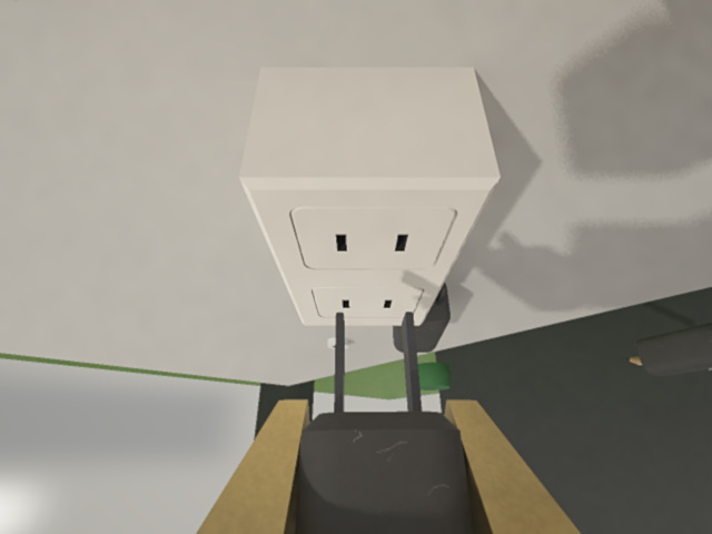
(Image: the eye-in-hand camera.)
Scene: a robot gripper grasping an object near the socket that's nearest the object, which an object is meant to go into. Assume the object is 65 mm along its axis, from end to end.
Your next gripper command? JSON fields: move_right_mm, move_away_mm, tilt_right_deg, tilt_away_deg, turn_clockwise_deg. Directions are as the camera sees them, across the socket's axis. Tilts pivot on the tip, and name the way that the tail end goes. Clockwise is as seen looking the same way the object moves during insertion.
{"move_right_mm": -0.1, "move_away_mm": -0.1, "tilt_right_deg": -1, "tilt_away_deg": 0, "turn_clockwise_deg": 0}

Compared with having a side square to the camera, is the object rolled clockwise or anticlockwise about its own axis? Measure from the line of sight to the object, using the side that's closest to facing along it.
clockwise
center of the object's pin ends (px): [373, 316]
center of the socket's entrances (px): [371, 242]
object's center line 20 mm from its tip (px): [377, 432]
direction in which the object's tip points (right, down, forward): [-0.01, -0.89, 0.46]
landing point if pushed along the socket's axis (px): [371, 243]
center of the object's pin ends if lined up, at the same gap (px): [373, 316]
